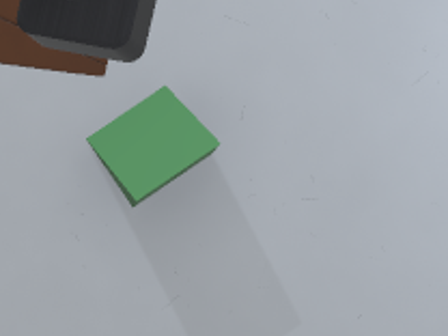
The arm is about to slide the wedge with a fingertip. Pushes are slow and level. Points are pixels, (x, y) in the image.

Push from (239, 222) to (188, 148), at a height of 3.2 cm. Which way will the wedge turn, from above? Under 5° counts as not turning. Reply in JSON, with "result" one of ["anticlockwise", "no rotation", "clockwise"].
{"result": "anticlockwise"}
